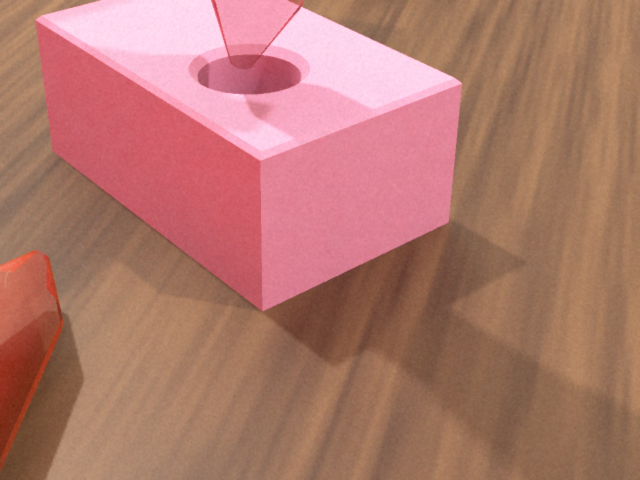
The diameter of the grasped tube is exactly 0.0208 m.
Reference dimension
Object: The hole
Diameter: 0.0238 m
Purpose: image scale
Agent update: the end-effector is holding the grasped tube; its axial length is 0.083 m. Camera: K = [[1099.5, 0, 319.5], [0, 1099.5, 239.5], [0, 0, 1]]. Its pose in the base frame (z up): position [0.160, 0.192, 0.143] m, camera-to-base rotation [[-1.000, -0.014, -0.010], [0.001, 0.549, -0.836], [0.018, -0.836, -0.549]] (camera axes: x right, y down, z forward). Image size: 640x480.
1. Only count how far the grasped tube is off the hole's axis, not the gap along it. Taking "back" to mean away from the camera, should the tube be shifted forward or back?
back
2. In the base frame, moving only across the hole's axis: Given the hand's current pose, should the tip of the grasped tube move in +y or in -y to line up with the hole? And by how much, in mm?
4.0 mm -y
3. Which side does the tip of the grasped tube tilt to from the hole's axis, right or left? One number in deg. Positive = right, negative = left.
-10
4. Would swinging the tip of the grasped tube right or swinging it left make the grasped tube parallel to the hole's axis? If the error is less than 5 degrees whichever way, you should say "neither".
Right
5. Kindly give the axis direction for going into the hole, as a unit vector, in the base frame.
[0.00, 0.00, -1.00]
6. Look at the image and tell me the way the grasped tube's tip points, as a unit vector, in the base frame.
[0.19, -0.20, -0.96]
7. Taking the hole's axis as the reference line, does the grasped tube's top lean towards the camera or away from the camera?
Towards
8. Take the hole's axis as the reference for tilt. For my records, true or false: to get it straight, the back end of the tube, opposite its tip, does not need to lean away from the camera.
False
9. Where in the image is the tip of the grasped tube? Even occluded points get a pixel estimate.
(241,62)
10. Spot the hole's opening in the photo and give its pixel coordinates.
(249,67)
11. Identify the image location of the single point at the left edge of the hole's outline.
(197,68)
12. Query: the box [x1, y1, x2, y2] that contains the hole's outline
[197, 46, 301, 90]
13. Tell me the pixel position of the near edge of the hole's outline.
(250,90)
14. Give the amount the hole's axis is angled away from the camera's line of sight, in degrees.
66
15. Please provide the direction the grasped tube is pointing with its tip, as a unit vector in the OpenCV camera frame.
[-0.21, 0.69, 0.69]
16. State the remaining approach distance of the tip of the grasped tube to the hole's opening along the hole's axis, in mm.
3.2 mm
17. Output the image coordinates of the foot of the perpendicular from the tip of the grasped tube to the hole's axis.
(249,54)
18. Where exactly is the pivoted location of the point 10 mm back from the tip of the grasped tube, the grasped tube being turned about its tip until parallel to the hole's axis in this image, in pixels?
(240,19)
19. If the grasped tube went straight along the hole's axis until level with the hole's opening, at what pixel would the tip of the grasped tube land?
(241,75)
